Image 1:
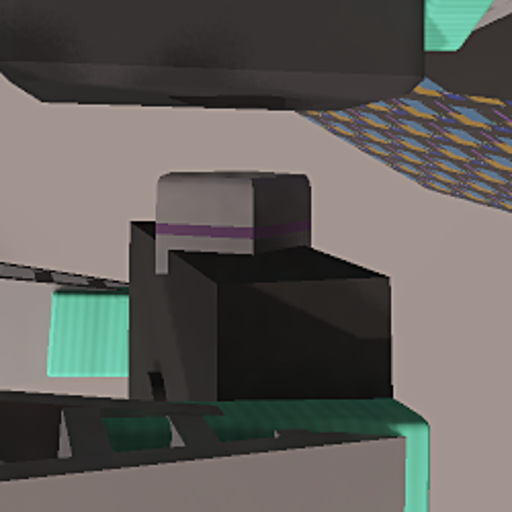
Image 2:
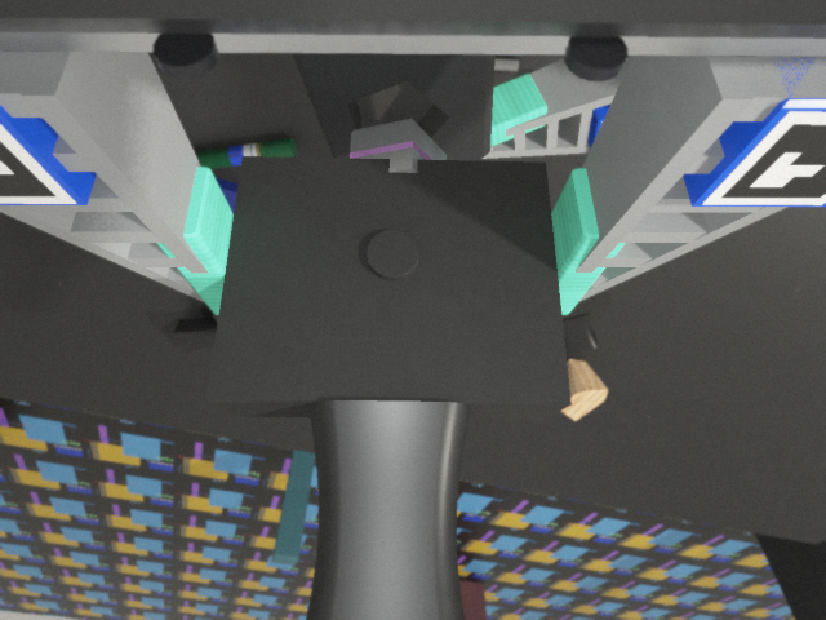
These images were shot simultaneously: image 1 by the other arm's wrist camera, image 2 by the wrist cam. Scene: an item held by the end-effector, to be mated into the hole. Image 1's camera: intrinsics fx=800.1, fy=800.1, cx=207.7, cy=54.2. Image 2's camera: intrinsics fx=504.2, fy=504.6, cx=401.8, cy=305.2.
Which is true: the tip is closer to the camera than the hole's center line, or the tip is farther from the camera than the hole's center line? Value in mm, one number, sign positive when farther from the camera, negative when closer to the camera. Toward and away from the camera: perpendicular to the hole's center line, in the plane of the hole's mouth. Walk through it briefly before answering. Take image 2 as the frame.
Image 2: tip at (395, 150), hole at (396, 122)
Image 1: tip at (228, 174), hole at (248, 101)
Let g be the gap along the axis, d the offset away from image 2's camera, and s the offset to the right in image 2
s ≈ -0.3 mm
In image 2 it looks 5.6 mm out along the axis: 0.74 g + 0.67 d = 5.6
In image 1 it looks -2.5 mm across the axis (right is positive): 0.96 d + 0.27 s = -2.5
Solving: g = 9.8 mm, d = -2.5 mm
Answer: -2.5
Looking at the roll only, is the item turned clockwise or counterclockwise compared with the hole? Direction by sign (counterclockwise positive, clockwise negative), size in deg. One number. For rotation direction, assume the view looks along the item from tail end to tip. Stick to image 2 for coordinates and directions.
-8
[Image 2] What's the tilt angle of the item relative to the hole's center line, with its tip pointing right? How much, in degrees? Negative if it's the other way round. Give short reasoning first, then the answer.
Tip at (395, 150)
50 mm back along its center line: (390, 382)
If it were straight, that would be at (397, 380)
The difference has a component of 7.0 px left
At about 5.65 px/mm, that's 7.0 / 5.65 = 1.2 mm
Its tail end leans asin(1.2 / 50) = 1° that way, so its tip points right
Answer: 1
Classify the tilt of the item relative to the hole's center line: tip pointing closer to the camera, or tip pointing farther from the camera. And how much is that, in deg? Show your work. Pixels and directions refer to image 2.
Tip at (395, 150)
50 mm back along its center line: (390, 382)
If it were straight, that would be at (397, 380)
The difference has a component of 2.1 px farther from the camera
At about 1.37 px/mm, that's 2.1 / 1.37 = 1.5 mm
Its tail end leans asin(1.5 / 50) = 2° that way, so its tip points closer to the camera
Answer: 2° closer
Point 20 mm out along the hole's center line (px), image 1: (245, 252)
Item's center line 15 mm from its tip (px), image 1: (228, 288)
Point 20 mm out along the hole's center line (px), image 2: (397, 197)
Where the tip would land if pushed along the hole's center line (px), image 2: (394, 114)
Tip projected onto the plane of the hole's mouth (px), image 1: (230, 101)
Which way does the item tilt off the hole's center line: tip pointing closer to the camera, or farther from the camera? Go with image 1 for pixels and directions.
Closer
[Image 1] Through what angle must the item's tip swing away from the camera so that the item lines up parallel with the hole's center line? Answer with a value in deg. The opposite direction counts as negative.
2
